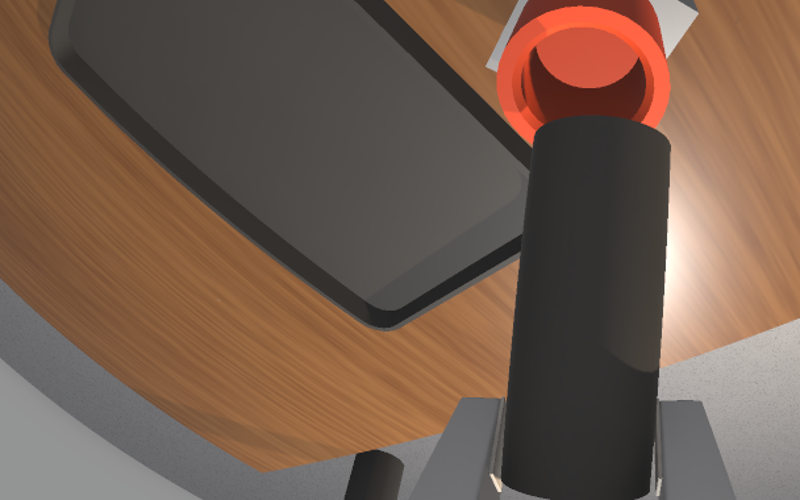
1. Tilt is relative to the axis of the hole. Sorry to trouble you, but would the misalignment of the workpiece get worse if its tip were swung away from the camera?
No

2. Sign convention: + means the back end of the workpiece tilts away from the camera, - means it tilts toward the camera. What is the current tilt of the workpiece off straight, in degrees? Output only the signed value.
+35

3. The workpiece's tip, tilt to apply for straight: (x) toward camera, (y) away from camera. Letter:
y

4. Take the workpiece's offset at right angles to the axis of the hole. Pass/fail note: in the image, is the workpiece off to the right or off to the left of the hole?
Off to the right

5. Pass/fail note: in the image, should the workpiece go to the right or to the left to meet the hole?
To the left

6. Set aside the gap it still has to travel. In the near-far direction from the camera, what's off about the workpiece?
It's too far from the camera.

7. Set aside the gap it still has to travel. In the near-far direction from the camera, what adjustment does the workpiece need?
Move it nearer the camera.

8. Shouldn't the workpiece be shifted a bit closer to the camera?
Yes
